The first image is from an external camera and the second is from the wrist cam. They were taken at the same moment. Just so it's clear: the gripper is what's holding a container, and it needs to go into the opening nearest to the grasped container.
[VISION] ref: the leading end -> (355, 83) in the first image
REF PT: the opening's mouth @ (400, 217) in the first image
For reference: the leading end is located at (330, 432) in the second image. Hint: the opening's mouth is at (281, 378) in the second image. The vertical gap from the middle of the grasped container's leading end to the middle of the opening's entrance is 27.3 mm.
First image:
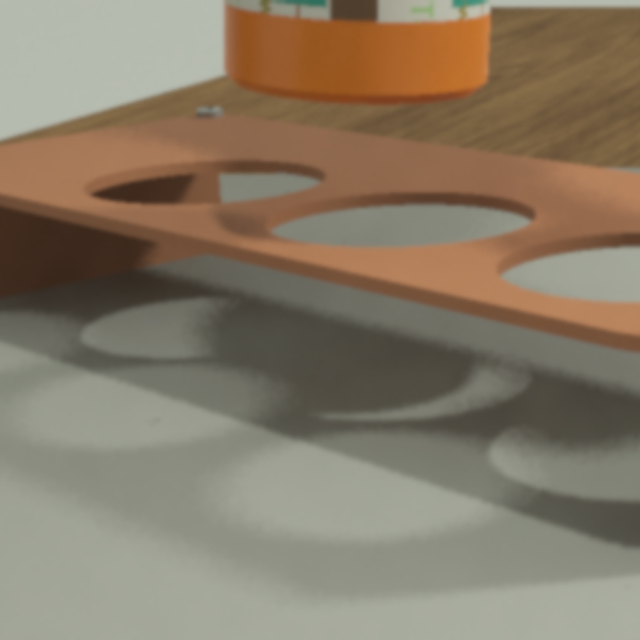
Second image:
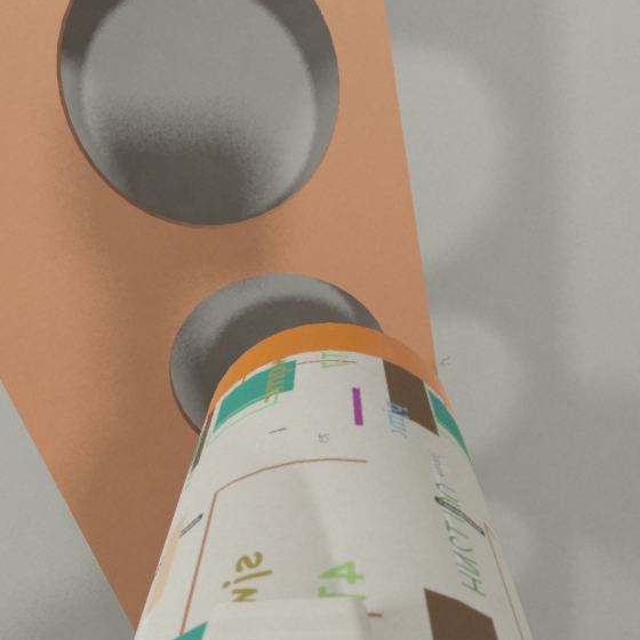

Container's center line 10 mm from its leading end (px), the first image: (356, 29)
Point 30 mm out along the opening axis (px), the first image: (394, 62)
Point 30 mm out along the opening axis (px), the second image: (281, 452)
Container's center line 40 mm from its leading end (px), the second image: (331, 569)
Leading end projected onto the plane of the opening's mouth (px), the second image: (323, 367)
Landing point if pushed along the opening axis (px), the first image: (362, 226)
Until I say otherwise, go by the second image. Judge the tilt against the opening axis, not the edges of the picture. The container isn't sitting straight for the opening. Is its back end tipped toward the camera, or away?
Toward
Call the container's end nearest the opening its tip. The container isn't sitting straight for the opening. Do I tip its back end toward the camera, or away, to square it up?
Away
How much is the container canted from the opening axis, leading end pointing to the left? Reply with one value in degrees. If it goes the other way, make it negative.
-2.9
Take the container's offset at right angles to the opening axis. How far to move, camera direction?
2.5 mm away from the camera.
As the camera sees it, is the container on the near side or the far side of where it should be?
the near side
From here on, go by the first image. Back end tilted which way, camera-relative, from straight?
Toward the camera.
